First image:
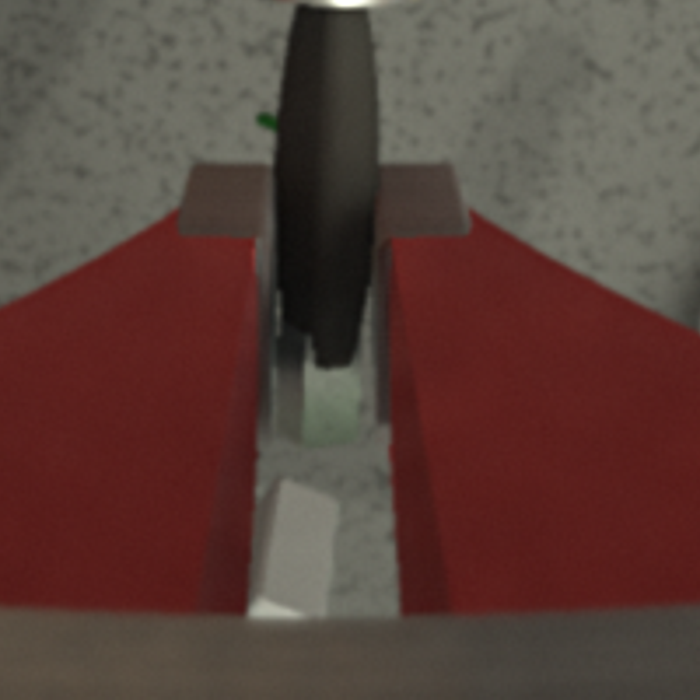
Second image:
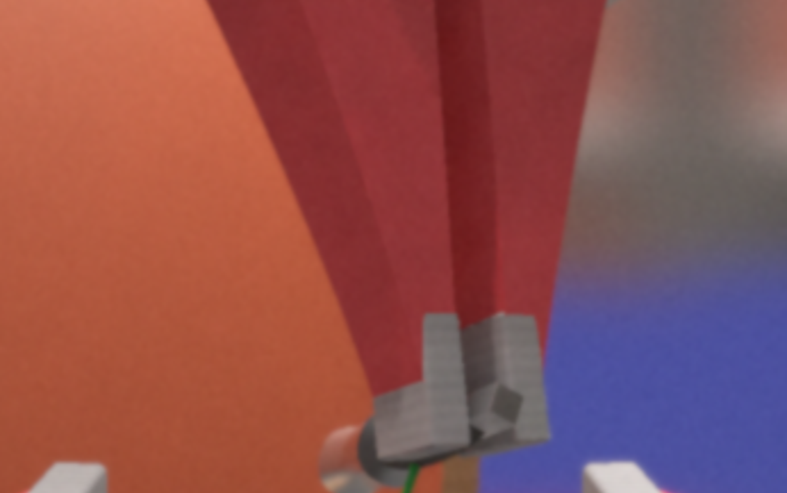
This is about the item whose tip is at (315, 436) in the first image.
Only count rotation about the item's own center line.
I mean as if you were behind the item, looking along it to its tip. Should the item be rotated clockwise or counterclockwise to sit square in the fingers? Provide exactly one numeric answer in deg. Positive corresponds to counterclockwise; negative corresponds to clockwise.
-28

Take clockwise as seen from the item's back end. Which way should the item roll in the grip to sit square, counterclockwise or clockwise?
Clockwise

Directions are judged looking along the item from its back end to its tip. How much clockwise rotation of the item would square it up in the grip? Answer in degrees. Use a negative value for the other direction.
28

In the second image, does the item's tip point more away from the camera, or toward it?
Toward

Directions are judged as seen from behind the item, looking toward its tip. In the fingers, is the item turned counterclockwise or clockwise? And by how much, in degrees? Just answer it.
Counterclockwise, 28 degrees
